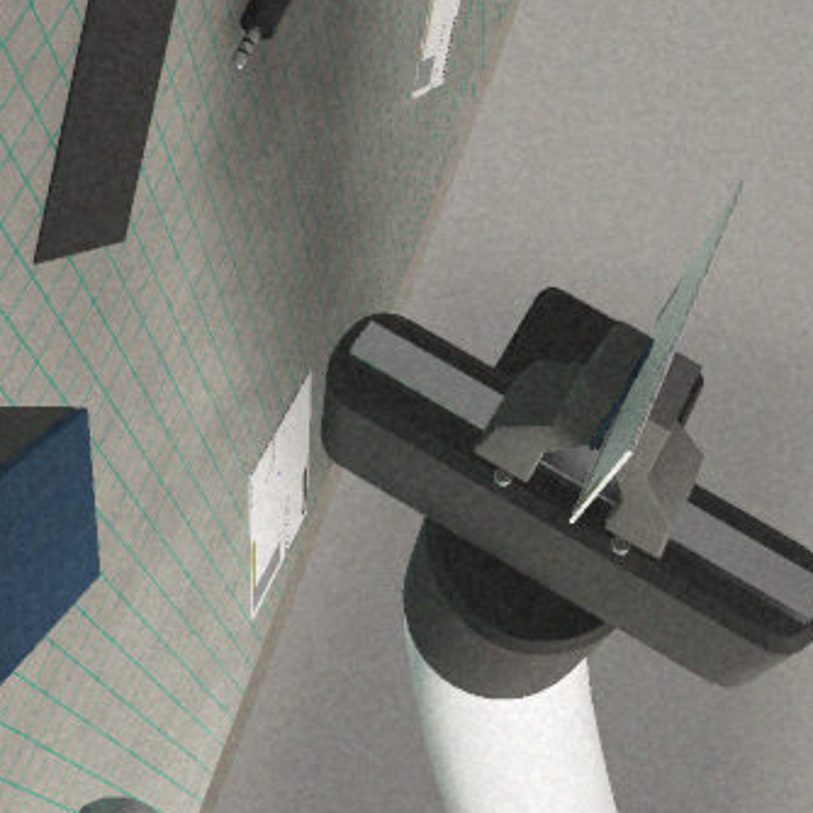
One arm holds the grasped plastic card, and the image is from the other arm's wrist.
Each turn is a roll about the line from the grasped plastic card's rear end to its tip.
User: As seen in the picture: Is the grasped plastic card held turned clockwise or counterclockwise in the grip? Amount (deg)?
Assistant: counterclockwise, 5 degrees

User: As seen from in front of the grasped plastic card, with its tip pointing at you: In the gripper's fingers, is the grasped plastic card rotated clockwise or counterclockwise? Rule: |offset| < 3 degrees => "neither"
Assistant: counterclockwise

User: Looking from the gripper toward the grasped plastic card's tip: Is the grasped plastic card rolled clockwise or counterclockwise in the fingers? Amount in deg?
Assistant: clockwise, 5 degrees
